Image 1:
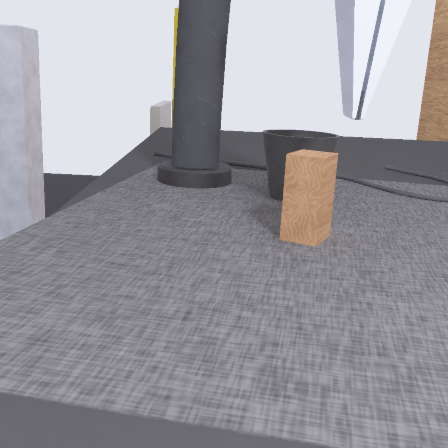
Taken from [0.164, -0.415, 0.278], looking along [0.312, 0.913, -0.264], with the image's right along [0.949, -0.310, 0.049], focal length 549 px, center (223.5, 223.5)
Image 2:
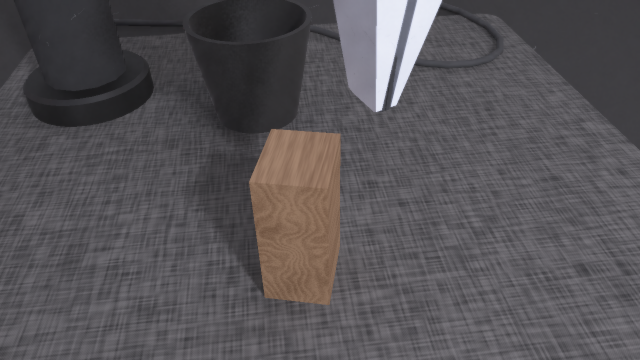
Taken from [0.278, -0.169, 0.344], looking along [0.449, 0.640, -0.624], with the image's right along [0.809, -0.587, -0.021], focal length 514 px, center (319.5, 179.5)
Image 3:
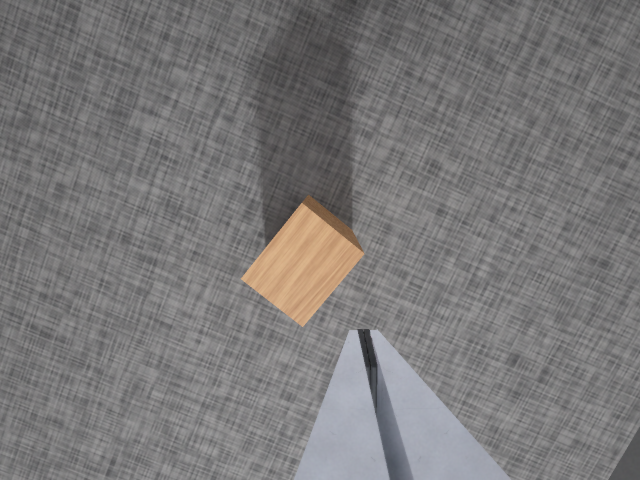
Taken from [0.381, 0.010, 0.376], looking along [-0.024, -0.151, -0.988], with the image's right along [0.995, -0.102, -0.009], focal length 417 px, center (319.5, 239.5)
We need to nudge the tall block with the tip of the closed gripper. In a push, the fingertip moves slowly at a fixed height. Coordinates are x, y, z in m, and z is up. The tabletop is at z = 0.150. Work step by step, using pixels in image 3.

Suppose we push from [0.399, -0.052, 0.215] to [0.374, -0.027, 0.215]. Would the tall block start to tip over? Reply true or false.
Center of mass: [306, 250]
Path: [383, 327] to [315, 272]
The push is 0.065 m up, and the edge of the base is 0.015 m past the center of mass.
Tipping takes table friction over about 0.2, and most tables have more.
Answer: true
